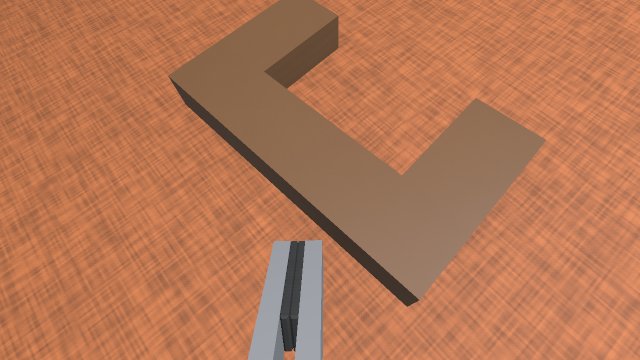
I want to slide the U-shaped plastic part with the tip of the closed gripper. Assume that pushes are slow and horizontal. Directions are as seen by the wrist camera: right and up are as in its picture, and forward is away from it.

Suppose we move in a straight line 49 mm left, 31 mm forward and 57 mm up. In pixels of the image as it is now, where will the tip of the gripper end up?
(179, 94)

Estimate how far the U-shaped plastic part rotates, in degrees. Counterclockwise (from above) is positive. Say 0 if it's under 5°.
0

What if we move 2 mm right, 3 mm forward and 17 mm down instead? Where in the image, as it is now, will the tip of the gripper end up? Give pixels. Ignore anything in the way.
(307, 306)
